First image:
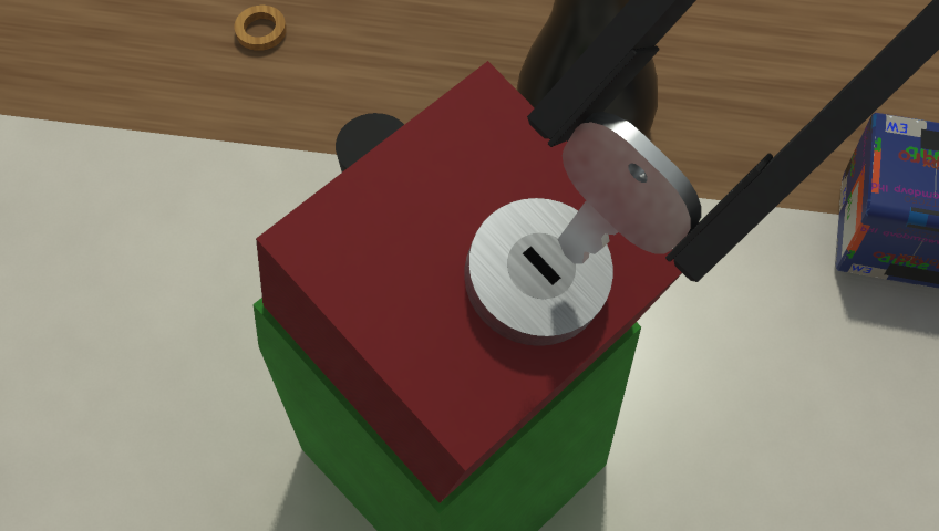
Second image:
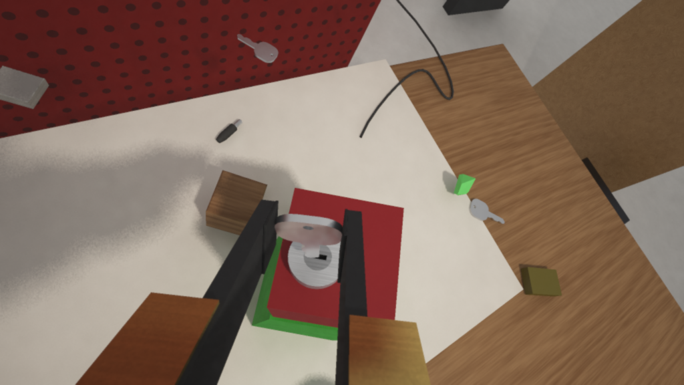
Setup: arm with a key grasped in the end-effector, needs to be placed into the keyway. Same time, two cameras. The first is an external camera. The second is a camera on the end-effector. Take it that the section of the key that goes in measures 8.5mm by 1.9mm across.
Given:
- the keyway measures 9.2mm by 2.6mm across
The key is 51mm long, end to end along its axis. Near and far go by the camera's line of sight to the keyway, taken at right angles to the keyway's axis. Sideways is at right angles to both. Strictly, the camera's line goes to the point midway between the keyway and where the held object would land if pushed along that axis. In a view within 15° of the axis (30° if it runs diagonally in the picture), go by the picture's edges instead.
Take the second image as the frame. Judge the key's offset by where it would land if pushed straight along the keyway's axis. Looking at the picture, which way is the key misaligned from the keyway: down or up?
Down
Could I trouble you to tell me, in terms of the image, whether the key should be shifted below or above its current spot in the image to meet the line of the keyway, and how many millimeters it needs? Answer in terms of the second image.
Above, 2.1 mm
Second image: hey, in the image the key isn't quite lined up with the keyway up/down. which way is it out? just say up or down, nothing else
down
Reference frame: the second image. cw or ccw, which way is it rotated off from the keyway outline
ccw
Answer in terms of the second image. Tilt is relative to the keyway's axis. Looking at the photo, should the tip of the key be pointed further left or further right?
It should be pointed further left.
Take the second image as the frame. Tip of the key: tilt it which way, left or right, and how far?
2° to the left
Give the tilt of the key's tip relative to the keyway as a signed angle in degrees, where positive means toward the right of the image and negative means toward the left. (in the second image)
+2°
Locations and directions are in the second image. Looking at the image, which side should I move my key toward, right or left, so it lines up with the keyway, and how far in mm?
Right, 4.0 mm
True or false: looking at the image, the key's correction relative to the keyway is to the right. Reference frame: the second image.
True
